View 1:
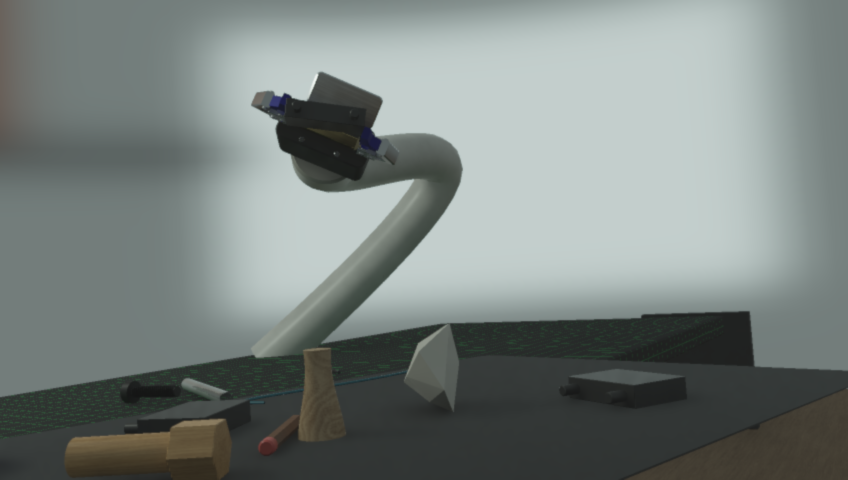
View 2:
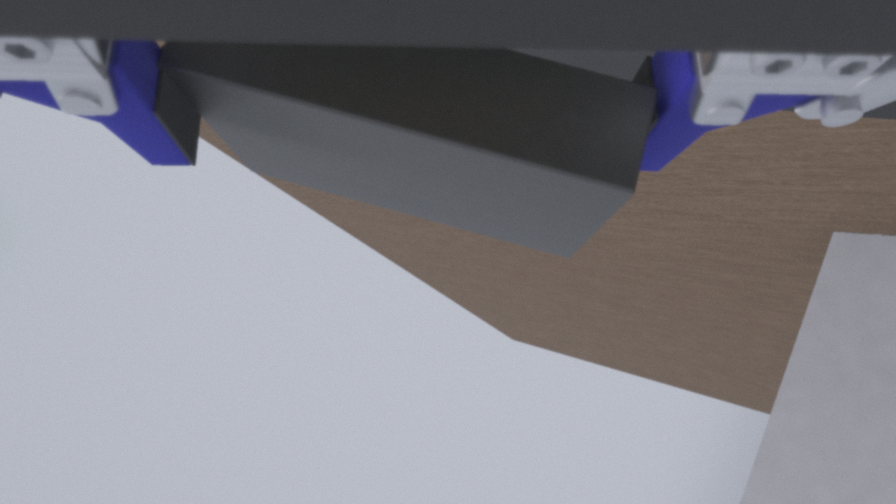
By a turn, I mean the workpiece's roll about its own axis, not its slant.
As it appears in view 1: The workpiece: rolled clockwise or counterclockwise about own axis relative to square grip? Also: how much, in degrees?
counterclockwise, 16°

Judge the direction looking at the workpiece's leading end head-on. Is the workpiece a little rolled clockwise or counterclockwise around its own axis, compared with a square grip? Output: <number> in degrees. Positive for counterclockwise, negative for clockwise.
16

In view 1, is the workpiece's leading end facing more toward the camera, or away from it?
toward

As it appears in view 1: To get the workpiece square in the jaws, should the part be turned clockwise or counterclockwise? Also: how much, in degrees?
clockwise, 16°
